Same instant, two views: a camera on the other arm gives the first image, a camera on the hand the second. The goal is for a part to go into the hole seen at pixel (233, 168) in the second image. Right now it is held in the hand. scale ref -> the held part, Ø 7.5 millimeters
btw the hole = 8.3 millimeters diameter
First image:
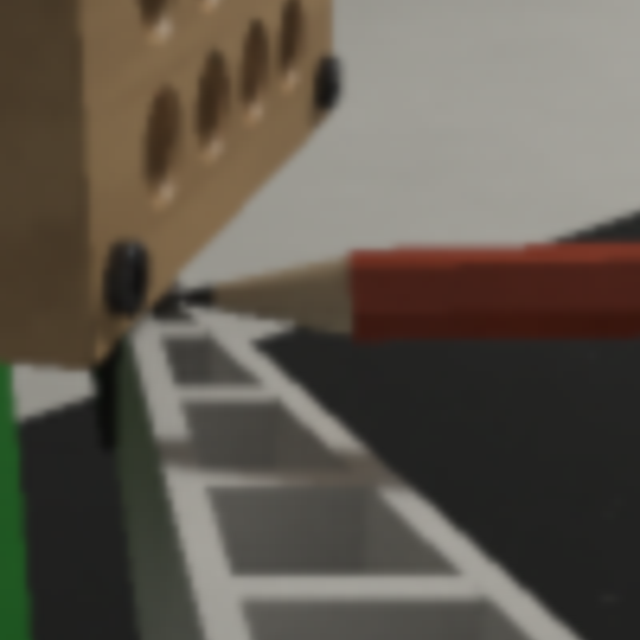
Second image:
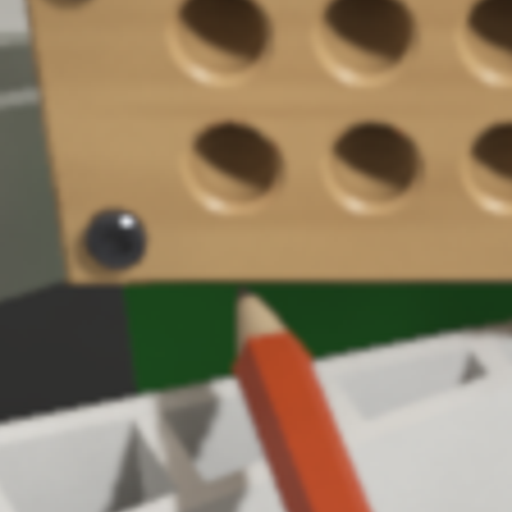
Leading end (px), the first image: (170, 298)
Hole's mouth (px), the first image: (164, 146)
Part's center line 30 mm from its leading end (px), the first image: (552, 291)
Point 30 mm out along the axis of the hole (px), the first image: (559, 167)
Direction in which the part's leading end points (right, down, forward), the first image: [-0.98, 0.02, 0.21]
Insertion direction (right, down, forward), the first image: [-0.91, -0.09, 0.40]
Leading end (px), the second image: (242, 288)
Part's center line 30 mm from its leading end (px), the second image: (305, 450)
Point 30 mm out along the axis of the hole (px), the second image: (220, 339)
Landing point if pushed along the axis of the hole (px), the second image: (242, 287)
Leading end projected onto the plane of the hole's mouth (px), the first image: (167, 298)
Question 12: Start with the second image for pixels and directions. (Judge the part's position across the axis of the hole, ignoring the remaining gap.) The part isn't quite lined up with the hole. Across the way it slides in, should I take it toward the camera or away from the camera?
toward
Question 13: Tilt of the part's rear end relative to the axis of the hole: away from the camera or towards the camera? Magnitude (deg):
Towards, 4 degrees
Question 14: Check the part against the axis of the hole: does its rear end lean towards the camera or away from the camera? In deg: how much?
Towards, 4 degrees
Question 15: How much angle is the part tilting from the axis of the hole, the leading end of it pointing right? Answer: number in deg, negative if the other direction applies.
-13
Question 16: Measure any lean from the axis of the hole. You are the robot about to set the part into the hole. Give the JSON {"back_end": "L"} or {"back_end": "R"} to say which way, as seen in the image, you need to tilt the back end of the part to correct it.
{"back_end": "L"}
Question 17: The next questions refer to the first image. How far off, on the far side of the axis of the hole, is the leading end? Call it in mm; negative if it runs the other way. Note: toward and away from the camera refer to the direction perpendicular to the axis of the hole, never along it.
+3.9
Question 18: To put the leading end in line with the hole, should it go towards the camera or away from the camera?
Towards
